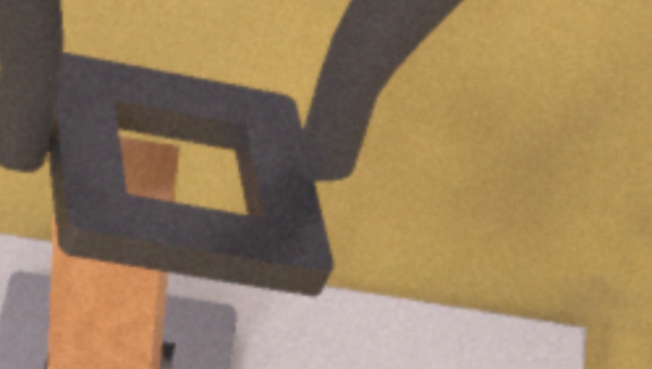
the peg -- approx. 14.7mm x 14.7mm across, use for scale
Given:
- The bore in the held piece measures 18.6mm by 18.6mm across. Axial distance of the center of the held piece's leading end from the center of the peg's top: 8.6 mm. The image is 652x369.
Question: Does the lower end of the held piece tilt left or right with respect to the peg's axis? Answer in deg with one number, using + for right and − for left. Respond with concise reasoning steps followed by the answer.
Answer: Lower end at (177, 184)
10 mm back along its center line: (201, 127)
If it were straight, that would be at (181, 138)
The difference has a component of 19.7 px right
At about 7.76 px/mm, that's 19.7 / 7.76 = 2.5 mm
Its top leans asin(2.5 / 10) = 14° that way, so its lower end points left
=> -14
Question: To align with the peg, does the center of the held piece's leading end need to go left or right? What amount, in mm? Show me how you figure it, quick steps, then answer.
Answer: Lower end at (177, 184), peg at (117, 180)
Gap along the axis ≈ 8.6 mm
Pushed straight on, it lands at (173, 223)
Its miss has a component of 59.6 px right
Scale that way ≈ 7.45 px/mm
Offset = 59.6 / 7.45 = 8.0 mm
=> 8.0 mm left
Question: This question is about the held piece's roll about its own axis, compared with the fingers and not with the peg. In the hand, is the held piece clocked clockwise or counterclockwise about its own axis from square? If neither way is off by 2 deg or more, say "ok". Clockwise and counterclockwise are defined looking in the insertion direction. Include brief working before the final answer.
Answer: Across its lower end, its midline runs from (48, 161) to (302, 207)
Square in the fingers, that would run from (47, 159) to (303, 209)
So it's rolled about 1° counterclockwise
=> ok
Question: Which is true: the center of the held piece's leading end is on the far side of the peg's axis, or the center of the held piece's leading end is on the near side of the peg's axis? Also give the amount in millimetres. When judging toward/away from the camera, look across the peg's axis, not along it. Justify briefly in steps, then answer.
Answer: Lower end at (177, 184), peg at (117, 180)
Gap along the axis ≈ 8.6 mm
Pushed straight on, it lands at (173, 223)
Its miss has a component of 39.2 px to the near side
Scale that way ≈ 6.09 px/mm
Offset = 39.2 / 6.09 = 6.4 mm
=> 6.4 mm to the near side
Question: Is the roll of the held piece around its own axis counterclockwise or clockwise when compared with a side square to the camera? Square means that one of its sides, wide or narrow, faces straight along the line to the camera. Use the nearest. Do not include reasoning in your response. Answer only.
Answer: Counterclockwise
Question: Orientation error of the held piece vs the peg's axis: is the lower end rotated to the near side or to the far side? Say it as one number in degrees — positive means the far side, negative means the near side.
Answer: -15
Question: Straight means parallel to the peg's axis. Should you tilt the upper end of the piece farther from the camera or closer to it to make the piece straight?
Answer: closer
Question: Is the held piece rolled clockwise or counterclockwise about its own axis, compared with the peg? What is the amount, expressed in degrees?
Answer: 13 deg counterclockwise
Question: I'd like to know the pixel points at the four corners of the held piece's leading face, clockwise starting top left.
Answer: (38, 75), (283, 121), (323, 300), (58, 255)
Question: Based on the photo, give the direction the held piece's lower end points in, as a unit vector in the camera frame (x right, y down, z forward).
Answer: [-0.33, 0.81, 0.47]
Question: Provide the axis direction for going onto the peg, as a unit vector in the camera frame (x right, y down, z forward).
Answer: [-0.08, 0.70, 0.71]
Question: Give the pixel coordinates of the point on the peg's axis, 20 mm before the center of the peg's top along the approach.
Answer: (123, 87)
